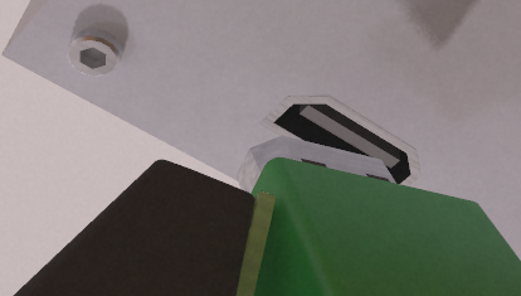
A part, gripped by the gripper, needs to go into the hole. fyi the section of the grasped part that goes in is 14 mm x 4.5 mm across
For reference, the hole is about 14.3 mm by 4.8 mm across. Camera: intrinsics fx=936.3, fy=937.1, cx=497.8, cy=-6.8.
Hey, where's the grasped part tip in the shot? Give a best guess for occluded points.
[321, 168]
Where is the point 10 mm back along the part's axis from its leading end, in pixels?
[358, 237]
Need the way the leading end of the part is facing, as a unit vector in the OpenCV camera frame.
[-0.44, -0.39, 0.81]
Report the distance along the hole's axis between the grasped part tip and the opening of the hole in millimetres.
7 mm
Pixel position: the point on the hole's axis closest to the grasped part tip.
[349, 196]
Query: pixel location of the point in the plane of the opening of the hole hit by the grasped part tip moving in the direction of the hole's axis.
[324, 115]
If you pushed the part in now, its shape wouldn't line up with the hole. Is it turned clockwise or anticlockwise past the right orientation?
It's turned anticlockwise past it.
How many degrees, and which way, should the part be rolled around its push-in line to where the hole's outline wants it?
11° clockwise.
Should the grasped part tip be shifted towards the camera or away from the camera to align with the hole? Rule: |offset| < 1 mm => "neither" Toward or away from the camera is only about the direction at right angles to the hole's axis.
Away
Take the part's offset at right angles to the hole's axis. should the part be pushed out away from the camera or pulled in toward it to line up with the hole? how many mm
pushed out away from the camera, 3 mm
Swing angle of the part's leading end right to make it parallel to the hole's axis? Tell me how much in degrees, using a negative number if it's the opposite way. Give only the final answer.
19
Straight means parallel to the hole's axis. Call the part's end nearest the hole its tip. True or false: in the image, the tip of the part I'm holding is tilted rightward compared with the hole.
False
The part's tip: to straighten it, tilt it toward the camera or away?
Toward, by 11°.
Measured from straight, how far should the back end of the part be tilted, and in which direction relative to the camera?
11°, away from the camera
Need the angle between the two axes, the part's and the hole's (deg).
22
